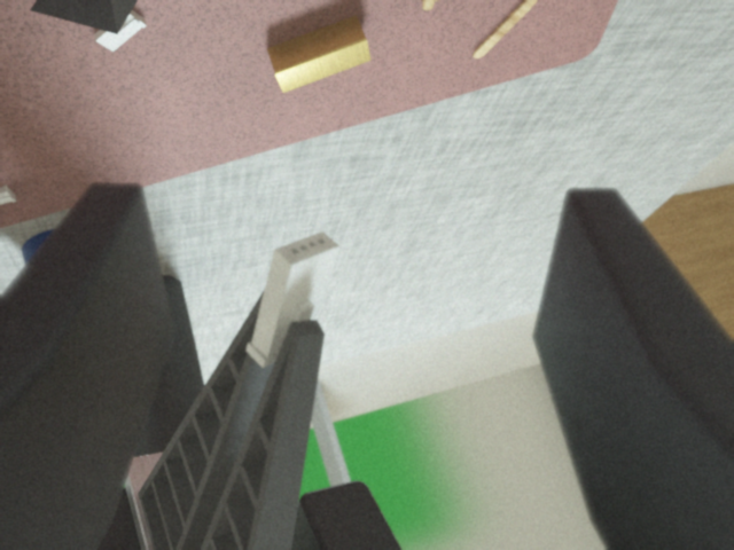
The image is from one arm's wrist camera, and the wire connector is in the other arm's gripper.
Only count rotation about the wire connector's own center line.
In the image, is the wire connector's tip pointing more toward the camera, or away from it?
toward
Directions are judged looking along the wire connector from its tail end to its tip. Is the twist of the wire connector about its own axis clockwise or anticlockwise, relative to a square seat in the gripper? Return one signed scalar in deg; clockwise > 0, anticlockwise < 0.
+19
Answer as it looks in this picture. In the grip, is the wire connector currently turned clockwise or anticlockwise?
anticlockwise
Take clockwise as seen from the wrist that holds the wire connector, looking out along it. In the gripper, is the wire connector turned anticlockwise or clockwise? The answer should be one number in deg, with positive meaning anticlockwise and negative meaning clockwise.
-19
